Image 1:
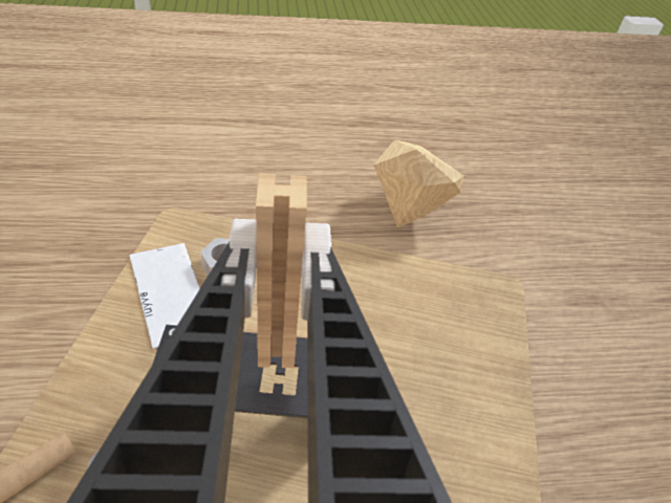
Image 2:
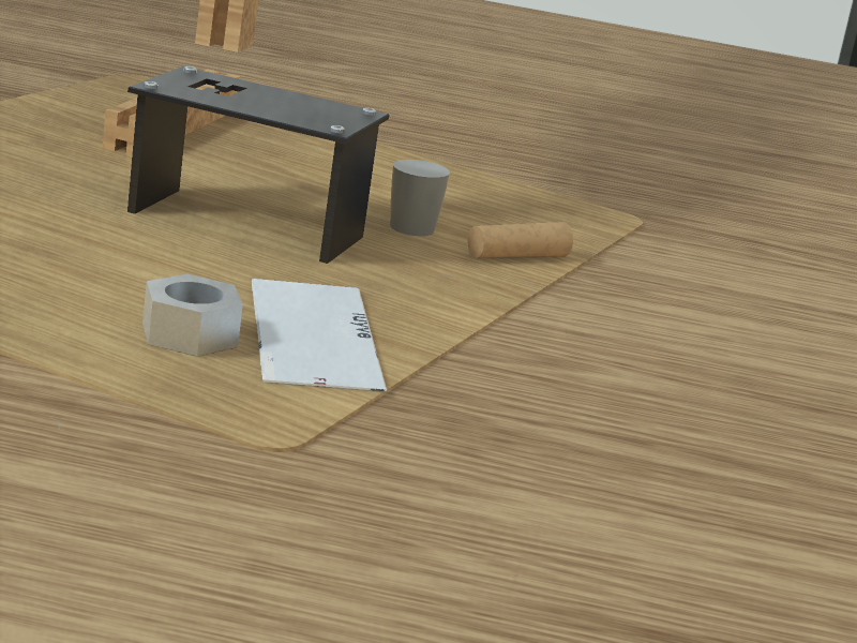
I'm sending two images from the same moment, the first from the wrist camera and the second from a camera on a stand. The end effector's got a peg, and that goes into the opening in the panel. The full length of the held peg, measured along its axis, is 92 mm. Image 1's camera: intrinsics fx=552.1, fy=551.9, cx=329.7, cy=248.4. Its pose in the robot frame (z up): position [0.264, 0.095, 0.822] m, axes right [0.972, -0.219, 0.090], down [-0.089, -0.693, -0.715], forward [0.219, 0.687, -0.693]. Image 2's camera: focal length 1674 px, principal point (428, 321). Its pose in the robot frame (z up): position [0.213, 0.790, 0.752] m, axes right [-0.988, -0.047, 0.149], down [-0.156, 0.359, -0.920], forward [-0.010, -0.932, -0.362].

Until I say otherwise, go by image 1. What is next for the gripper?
Tilt the peg's tail end 3° to the far side, pivoting on its leading end. Turn it 5° clockwise, as seen from its tail end. Shift the peg 1.7 mm right and 3.0 mm to the near side. Then slide it straight in.
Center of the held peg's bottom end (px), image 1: (276, 351)
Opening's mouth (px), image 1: (279, 378)
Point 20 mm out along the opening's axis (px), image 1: (280, 351)
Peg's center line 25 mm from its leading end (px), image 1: (277, 317)
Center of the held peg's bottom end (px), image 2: (223, 45)
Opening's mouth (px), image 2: (217, 87)
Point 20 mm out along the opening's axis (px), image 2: (223, 30)
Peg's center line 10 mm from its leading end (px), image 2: (227, 15)
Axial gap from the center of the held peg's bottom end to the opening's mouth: 15.7 mm
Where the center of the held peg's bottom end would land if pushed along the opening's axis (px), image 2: (219, 90)
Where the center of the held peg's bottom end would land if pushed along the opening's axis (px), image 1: (275, 372)
